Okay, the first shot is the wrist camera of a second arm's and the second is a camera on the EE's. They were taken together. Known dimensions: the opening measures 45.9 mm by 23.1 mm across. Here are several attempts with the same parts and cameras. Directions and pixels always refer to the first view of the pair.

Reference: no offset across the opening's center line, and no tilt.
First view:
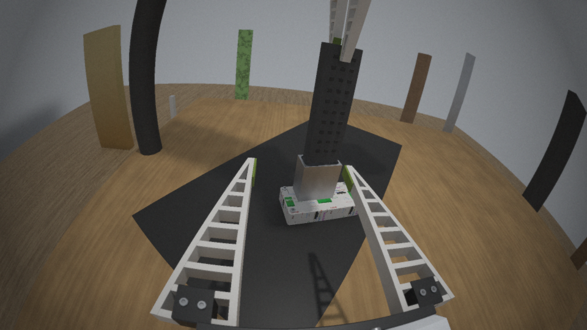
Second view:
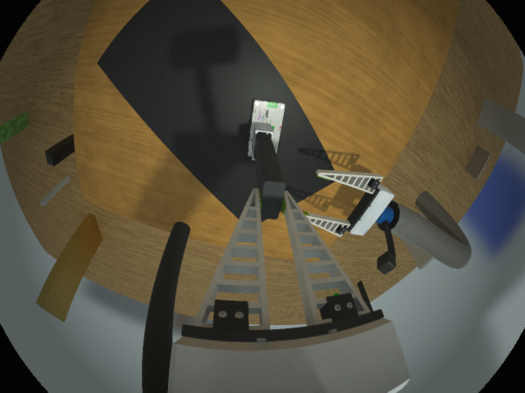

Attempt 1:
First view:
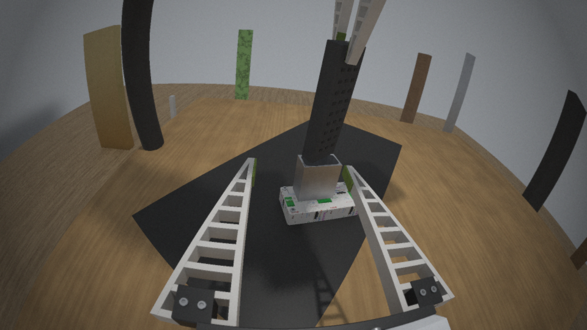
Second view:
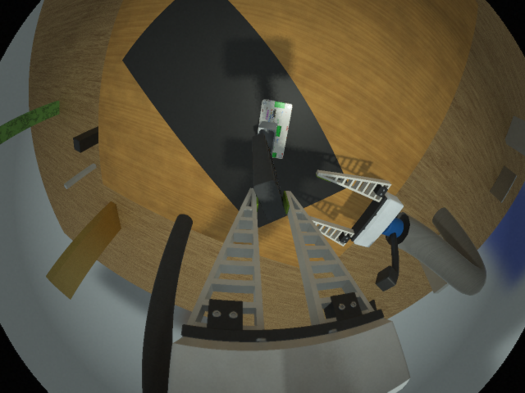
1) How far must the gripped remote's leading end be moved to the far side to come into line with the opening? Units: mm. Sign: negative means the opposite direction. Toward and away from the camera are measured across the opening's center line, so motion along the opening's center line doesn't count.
-2
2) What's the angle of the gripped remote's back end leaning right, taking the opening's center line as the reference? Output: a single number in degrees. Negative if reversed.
3
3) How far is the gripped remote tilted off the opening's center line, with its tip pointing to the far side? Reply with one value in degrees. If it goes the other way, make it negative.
9
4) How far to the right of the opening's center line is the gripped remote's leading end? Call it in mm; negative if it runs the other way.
-4
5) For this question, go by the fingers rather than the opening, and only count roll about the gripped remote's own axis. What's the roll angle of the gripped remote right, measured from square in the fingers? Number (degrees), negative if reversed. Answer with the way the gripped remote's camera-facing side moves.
26
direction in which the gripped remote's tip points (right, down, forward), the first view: [-0.15, 0.73, 0.67]

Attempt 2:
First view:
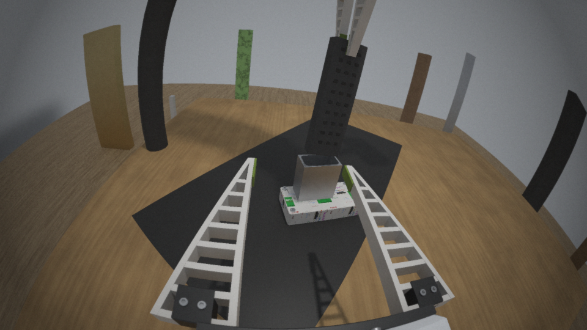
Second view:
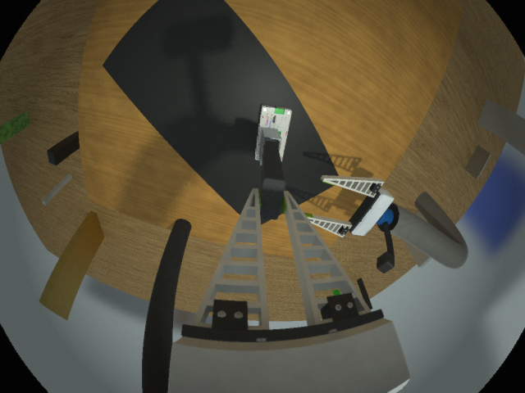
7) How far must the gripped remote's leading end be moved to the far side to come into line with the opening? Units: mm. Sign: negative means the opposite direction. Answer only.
-3
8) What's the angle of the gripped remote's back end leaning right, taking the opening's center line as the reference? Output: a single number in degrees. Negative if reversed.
3
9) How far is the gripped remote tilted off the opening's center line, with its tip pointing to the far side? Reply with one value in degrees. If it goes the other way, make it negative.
-8
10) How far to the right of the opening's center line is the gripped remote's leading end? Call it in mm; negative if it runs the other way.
0
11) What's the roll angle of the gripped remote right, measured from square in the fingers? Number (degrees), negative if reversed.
0
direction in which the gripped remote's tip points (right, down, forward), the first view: [-0.20, 0.88, 0.43]
